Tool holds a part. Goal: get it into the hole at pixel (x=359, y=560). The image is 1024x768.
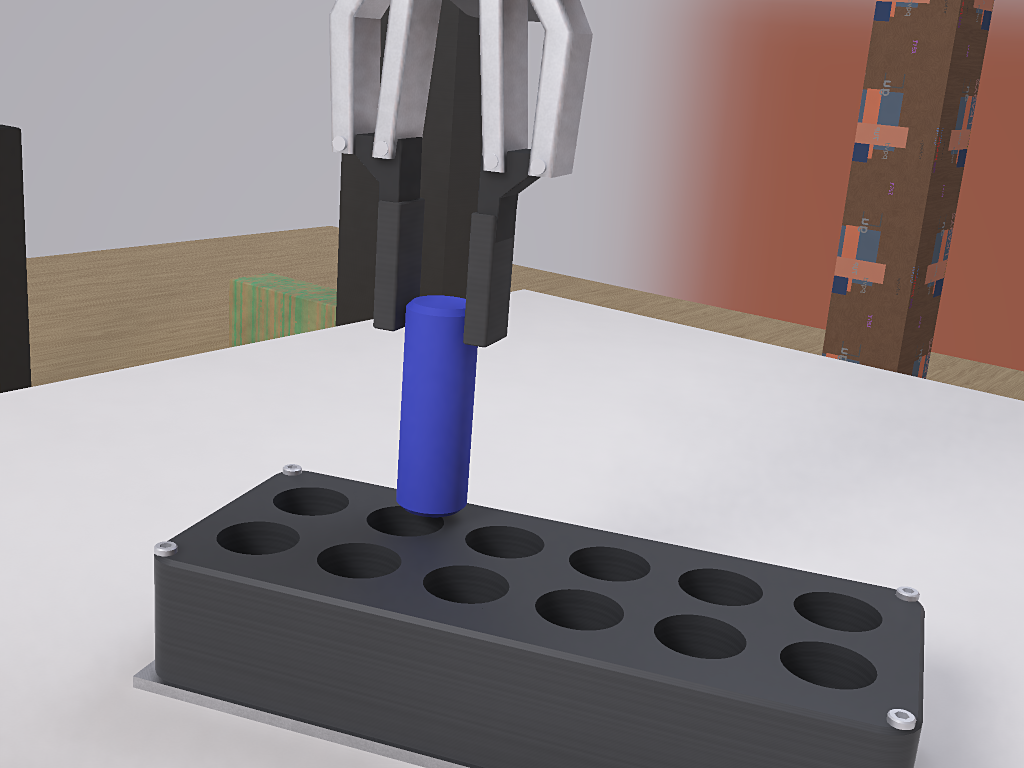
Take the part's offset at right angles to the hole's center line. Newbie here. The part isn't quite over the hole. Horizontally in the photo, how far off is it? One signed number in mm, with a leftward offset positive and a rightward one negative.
-22 mm
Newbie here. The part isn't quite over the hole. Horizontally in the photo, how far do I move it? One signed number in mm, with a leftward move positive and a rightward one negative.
+22 mm
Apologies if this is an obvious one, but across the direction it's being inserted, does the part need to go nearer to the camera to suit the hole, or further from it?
nearer
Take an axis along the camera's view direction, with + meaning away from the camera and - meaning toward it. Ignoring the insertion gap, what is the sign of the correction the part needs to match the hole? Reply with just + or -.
-
